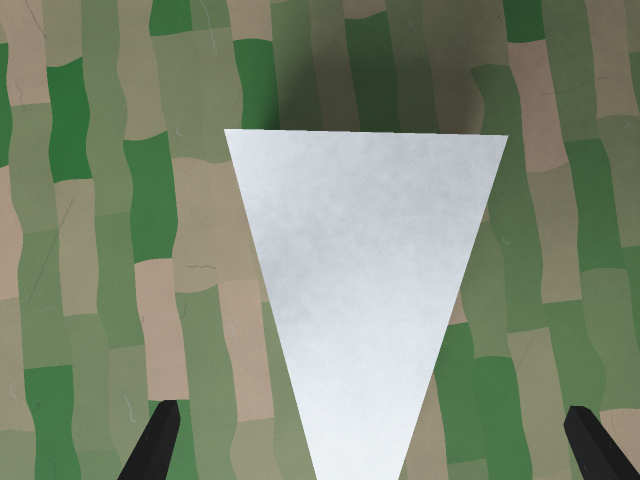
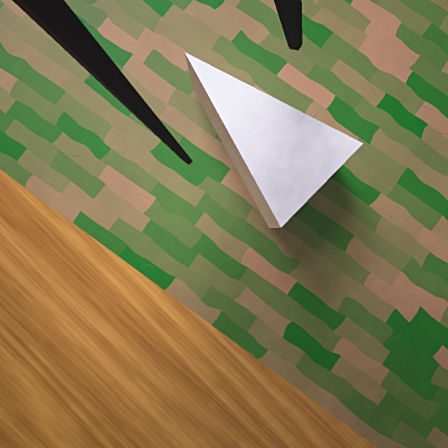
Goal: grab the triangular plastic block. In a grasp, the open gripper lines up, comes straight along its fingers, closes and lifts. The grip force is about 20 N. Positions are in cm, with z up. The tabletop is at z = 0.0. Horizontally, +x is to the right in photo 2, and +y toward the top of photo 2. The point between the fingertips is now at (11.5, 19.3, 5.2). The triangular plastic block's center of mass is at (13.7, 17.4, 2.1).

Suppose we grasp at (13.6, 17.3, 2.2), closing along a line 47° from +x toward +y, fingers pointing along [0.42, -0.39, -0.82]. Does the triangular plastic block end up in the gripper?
Yes
